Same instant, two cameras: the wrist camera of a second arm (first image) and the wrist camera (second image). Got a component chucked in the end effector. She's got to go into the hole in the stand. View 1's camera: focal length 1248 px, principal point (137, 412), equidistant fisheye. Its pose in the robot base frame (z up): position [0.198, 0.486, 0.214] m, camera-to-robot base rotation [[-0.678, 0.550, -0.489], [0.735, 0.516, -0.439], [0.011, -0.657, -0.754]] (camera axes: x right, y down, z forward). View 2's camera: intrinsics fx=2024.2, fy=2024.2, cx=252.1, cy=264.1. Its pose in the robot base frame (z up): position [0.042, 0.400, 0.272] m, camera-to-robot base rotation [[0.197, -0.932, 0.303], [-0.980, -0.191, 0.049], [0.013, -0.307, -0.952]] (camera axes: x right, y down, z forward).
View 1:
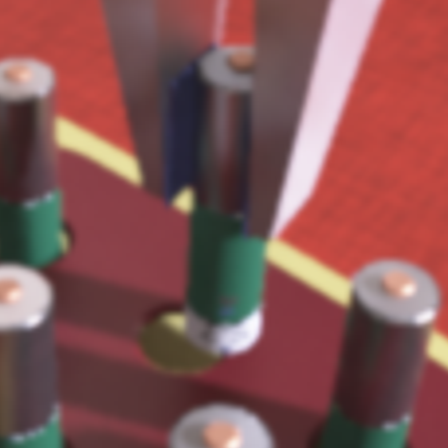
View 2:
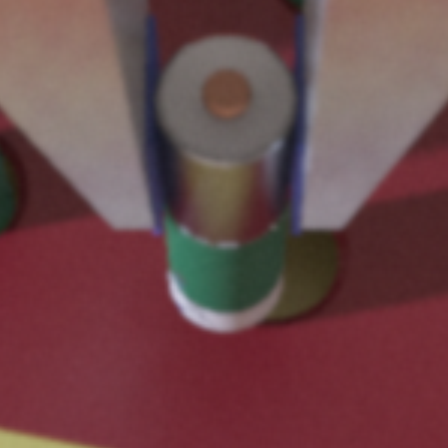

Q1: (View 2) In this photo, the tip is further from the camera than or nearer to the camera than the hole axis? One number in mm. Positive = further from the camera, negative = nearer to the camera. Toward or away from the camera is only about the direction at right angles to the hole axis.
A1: -3.2

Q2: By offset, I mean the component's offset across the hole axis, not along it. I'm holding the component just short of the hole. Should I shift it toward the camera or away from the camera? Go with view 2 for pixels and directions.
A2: I should shift it away from the camera.

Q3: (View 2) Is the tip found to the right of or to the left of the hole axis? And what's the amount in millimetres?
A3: Left, 4.5 mm

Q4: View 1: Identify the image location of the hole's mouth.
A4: (181, 336)

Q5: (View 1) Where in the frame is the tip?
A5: (220, 328)

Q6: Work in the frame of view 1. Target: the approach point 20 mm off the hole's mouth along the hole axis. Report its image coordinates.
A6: (186, 230)

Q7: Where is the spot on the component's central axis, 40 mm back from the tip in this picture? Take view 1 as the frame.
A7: (239, 94)

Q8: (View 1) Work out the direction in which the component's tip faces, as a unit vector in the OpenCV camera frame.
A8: [-0.01, 0.66, 0.75]

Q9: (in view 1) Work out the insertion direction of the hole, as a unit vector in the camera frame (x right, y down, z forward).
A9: [-0.01, 0.66, 0.75]

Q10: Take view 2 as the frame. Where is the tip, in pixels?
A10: (226, 278)

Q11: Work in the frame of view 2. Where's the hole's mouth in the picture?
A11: (274, 253)

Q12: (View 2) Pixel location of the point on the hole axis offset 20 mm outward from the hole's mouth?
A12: (280, 180)

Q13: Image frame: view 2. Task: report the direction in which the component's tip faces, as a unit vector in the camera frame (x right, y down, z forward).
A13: [-0.01, 0.31, 0.95]

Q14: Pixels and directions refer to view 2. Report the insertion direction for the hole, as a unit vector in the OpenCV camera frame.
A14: [-0.01, 0.31, 0.95]

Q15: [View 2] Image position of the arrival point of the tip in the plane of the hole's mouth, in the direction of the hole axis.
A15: (226, 283)

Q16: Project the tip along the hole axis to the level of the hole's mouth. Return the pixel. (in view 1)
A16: (220, 336)

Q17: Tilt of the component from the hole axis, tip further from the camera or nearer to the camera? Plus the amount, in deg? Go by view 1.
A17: 0 degrees

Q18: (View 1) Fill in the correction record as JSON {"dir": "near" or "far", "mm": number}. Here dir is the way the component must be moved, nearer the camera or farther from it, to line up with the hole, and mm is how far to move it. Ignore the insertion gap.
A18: {"dir": "near", "mm": 0.7}

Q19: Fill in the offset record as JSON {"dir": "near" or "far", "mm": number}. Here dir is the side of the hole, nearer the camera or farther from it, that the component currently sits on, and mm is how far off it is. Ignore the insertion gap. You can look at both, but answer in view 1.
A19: {"dir": "far", "mm": 0.7}
